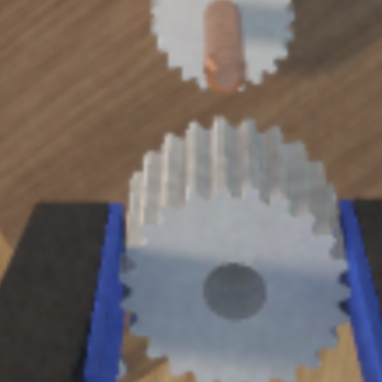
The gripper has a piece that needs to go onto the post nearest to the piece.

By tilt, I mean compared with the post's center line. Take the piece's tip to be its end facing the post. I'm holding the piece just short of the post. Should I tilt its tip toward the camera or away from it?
Away from the camera.
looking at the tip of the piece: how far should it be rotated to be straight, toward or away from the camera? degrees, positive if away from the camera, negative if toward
+10°
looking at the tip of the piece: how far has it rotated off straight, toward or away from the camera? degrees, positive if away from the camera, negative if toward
-10°
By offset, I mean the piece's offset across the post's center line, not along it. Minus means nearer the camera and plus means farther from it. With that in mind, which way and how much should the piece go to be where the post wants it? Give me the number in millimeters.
-1.3 mm
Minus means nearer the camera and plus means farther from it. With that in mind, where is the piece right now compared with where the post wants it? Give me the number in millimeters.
+1.3 mm
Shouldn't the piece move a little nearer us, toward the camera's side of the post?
Yes
